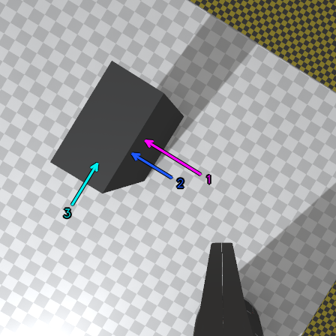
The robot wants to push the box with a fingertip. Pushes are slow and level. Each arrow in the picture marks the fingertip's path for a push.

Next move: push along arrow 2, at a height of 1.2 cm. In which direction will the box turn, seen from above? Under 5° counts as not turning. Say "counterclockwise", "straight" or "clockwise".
clockwise
